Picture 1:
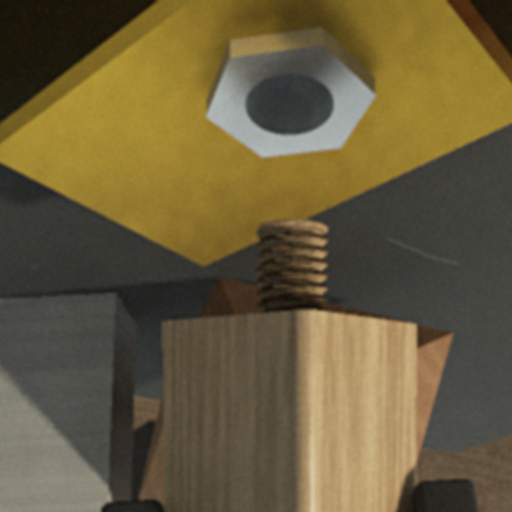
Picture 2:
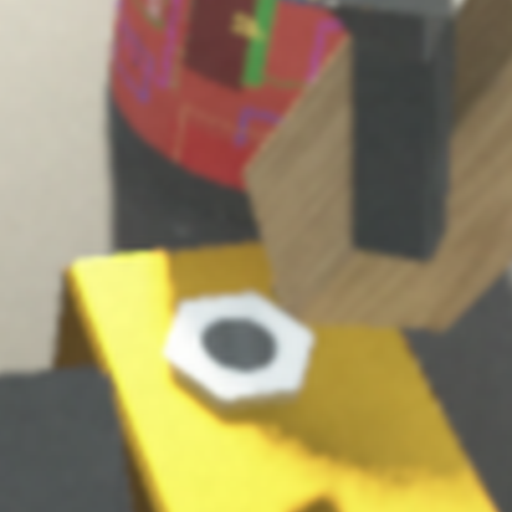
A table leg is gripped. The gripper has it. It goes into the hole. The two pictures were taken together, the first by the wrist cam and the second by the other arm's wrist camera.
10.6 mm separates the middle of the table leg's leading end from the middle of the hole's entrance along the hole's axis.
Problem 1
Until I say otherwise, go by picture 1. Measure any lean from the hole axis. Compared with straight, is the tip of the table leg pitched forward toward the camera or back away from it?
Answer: The tip is pitched forward toward the camera.
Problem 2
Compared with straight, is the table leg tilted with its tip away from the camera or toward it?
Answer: It's tilted with its tip toward the camera.
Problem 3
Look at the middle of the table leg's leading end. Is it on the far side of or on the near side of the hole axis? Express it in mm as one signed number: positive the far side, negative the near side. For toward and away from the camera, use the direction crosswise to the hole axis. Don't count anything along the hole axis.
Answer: 6.0
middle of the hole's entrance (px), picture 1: [289, 106]
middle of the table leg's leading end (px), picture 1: [291, 226]
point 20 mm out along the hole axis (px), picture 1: [295, 278]
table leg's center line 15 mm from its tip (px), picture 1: [291, 365]
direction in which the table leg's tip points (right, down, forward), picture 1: [0.00, -1.00, -0.06]
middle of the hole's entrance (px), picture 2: [239, 344]
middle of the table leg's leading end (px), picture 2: [302, 298]
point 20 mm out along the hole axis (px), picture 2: [265, 218]
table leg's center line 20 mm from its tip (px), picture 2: [389, 196]
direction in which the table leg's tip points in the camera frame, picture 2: [-0.30, 0.55, 0.77]
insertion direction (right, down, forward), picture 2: [-0.02, 0.73, 0.68]
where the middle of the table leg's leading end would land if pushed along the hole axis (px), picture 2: [287, 362]
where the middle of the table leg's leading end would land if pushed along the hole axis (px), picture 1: [289, 143]
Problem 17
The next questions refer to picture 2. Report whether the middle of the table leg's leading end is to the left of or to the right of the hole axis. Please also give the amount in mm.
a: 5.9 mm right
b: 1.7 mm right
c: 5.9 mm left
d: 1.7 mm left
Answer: a
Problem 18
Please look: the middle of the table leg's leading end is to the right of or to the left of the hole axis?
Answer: right
